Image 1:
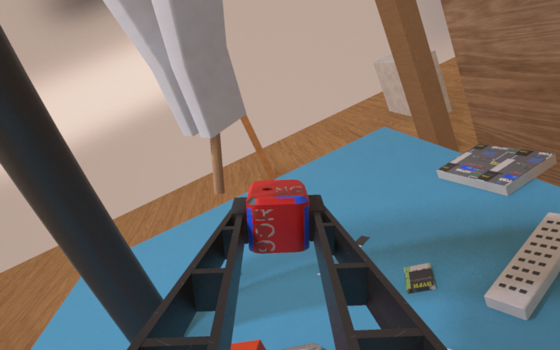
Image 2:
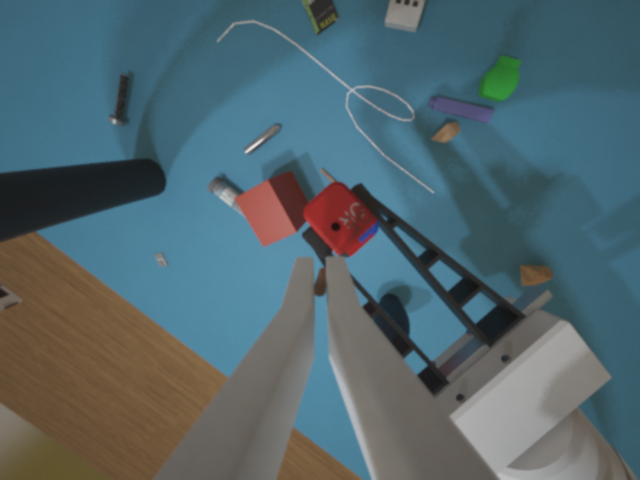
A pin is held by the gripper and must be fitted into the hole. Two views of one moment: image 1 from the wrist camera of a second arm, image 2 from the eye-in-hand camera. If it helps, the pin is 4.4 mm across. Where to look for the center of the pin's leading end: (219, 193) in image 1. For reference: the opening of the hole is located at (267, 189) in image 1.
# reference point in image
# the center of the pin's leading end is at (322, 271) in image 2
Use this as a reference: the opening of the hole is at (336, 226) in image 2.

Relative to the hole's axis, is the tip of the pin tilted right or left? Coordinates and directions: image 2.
Right

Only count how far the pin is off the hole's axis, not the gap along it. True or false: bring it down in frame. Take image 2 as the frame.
False

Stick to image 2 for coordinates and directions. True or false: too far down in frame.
True
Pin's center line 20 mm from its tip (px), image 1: (215, 146)
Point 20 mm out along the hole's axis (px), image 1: (265, 146)
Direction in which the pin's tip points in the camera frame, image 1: [0.05, 0.98, 0.19]
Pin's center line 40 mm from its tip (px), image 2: (319, 289)
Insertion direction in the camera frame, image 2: [0.00, -0.05, 1.00]
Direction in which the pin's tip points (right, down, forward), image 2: [0.04, -0.03, 1.00]
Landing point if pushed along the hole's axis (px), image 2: (322, 271)
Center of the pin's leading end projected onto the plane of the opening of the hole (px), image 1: (220, 198)
